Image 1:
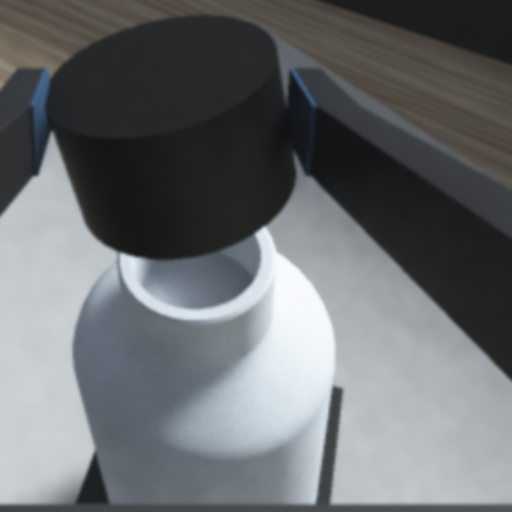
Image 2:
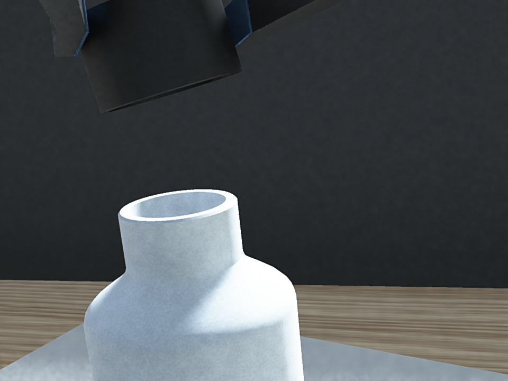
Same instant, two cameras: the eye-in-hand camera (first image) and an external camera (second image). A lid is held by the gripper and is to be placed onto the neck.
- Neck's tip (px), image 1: x=195, y=253
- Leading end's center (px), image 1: x=186, y=183
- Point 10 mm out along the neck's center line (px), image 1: x=193, y=226
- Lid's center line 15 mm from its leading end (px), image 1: x=170, y=121
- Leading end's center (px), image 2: x=172, y=92
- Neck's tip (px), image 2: x=177, y=203
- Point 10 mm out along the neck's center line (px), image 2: x=173, y=174
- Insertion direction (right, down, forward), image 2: [0.10, 0.97, 0.23]
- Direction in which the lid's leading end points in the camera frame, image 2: [0.29, 0.94, 0.16]
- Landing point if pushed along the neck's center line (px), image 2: x=187, y=211
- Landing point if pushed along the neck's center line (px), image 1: x=194, y=295
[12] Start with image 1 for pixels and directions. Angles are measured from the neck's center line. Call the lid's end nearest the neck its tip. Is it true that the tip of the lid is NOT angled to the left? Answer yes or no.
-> yes
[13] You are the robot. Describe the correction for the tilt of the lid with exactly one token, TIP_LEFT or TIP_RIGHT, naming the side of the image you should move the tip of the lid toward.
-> TIP_LEFT
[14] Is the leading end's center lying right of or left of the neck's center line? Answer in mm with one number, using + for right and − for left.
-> -1
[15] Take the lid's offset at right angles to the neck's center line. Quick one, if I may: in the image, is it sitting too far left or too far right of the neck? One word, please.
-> left
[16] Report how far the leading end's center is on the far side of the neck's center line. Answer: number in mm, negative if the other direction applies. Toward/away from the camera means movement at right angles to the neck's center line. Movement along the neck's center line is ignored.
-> -12
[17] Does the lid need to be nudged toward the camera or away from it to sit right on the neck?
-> Away from it
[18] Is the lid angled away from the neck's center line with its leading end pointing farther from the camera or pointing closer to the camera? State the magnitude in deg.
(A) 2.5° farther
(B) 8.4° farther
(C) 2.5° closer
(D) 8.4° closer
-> D
